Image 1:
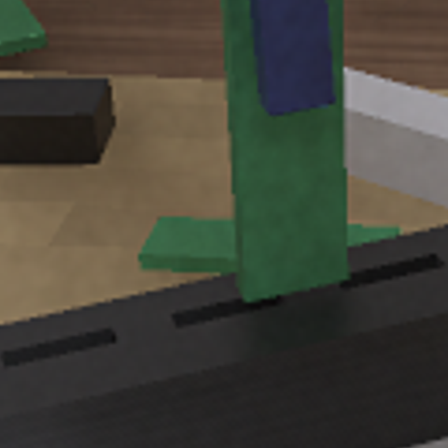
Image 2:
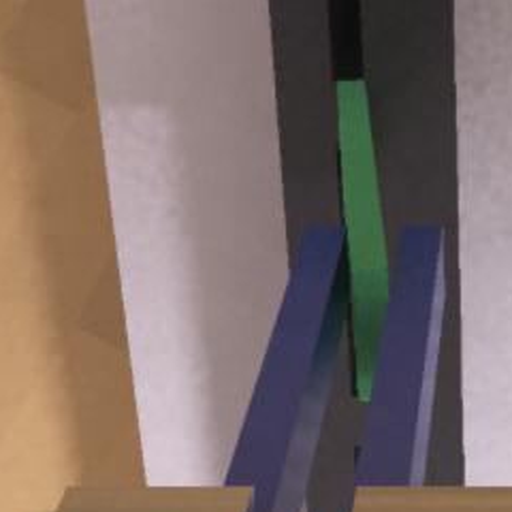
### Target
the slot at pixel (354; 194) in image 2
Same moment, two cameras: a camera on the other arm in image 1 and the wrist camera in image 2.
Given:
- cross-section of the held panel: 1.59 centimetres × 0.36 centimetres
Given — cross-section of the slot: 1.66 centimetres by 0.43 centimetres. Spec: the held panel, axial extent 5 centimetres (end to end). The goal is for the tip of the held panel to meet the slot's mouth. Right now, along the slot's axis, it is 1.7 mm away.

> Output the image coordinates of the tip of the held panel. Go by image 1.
(293, 285)
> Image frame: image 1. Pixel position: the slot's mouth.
(228, 308)
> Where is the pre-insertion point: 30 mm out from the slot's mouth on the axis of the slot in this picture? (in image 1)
(209, 123)
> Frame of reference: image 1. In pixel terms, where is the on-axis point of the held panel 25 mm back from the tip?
(287, 140)
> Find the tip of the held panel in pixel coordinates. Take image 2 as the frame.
(353, 134)
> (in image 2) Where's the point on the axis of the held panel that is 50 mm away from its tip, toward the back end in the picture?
(372, 335)
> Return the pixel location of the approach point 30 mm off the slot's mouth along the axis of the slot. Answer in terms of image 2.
(337, 310)
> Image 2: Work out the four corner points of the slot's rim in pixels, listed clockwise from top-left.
(335, 141), (367, 140), (372, 246), (341, 247)
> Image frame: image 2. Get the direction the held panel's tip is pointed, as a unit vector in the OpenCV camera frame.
[-0.16, -0.37, 0.92]
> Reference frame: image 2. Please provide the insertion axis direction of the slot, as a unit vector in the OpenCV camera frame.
[-0.06, -0.37, 0.93]
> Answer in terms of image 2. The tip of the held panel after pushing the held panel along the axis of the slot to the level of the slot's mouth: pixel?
(354, 129)
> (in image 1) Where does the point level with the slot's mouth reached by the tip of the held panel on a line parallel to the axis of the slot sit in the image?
(294, 295)
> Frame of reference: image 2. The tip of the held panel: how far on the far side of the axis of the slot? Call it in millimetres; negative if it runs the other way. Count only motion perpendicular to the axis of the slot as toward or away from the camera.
-10.0
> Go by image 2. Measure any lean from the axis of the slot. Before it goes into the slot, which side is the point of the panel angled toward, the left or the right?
It's angled toward the left.
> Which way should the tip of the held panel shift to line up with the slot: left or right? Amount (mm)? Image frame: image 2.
Right, 1.3 mm
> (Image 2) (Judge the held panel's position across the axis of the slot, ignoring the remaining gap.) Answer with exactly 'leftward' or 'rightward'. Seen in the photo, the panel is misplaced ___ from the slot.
leftward
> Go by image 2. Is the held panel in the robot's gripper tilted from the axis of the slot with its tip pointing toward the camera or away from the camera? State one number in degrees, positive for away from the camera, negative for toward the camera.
1
